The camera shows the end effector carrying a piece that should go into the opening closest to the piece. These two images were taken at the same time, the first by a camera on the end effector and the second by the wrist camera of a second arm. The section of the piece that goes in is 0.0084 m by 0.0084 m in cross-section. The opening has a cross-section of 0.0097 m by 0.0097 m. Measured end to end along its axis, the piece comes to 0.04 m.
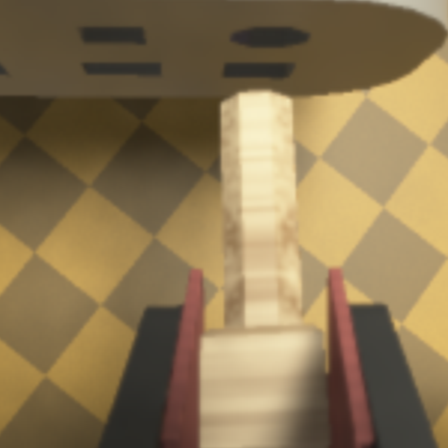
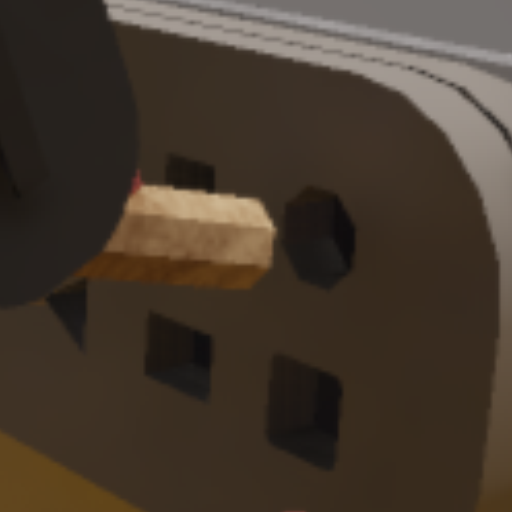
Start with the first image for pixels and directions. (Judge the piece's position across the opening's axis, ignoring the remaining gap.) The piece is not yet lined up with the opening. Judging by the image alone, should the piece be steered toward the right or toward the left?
Toward the right
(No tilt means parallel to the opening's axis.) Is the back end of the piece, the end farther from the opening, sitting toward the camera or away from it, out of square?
Toward the camera
